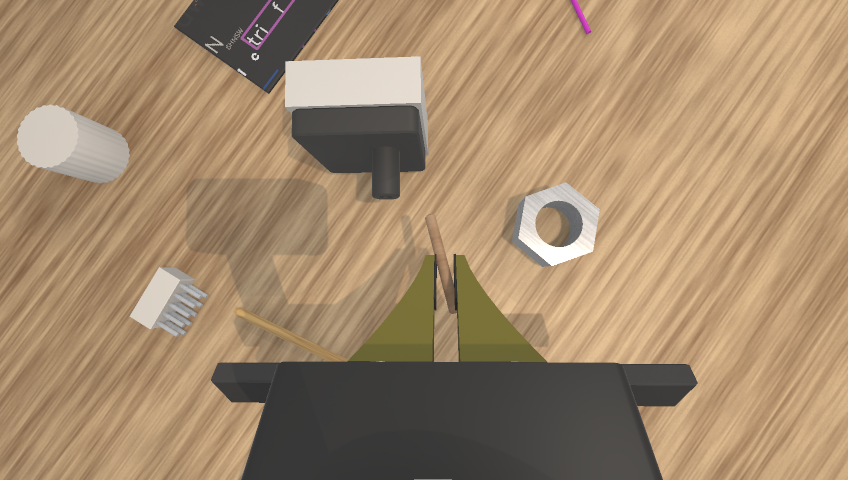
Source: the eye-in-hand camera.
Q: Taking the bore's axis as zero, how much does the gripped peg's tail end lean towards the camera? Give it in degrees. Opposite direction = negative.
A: 19
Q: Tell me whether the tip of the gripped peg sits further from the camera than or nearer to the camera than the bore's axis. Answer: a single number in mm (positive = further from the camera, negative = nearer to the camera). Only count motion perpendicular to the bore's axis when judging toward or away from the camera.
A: -1.9
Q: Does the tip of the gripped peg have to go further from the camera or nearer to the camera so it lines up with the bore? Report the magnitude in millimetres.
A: Further, 1.9 mm
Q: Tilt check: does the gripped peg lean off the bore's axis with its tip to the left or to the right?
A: Left
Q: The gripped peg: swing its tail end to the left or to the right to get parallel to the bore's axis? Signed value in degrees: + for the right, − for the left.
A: -12
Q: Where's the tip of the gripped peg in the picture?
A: x=429, y=215
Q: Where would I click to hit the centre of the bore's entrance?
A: x=386, y=197
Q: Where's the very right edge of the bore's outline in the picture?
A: x=392, y=197
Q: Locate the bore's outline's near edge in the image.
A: x=385, y=195
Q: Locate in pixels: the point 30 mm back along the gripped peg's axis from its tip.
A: x=449, y=289
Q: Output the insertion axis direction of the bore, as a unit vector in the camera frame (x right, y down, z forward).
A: [-0.01, -1.00, 0.07]
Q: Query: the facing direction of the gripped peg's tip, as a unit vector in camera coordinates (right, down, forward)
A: [-0.22, -0.90, 0.37]
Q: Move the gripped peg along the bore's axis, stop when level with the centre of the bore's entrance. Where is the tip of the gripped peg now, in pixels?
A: x=429, y=196
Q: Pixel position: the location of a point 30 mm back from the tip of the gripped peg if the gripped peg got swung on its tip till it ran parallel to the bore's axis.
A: x=430, y=294
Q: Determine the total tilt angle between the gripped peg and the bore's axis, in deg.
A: 22°
